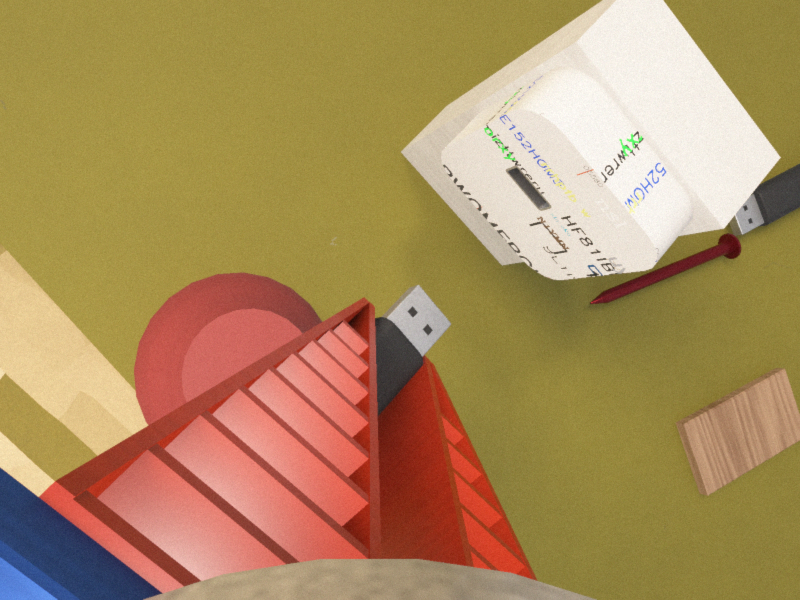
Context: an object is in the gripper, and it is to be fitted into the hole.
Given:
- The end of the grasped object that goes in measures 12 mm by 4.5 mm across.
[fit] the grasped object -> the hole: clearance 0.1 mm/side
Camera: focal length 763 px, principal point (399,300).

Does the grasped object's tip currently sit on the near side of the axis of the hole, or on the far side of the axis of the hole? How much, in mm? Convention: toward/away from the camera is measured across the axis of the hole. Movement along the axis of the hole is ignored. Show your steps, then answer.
Tip at (430,305), hole at (528,188)
Gap along the axis ≈ 36.7 mm
Pushed straight in, it lands at (529,197)
Its miss has a component of 5.5 px to the far side
Scale that way ≈ 2.03 px/mm
Offset = 5.5 / 2.03 = 2.7 mm
Answer: Far side, 2.7 mm
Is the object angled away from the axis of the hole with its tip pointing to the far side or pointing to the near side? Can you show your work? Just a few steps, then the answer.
Tip at (430,305)
10 mm back along its center line: (403,335)
If it were straight, that would be at (401,337)
The difference has a component of 2.1 px to the near side
At about 1.08 px/mm, that's 2.1 / 1.08 = 1.9 mm
Its rear end leans asin(1.9 / 10) = 11° that way, so its tip points to the far side
Answer: Far side
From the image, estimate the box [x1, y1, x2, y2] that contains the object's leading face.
[409, 283, 452, 326]
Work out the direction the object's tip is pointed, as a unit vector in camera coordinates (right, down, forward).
[0.62, -0.65, 0.45]
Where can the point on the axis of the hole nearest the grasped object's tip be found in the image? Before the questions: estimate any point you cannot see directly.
(427,298)
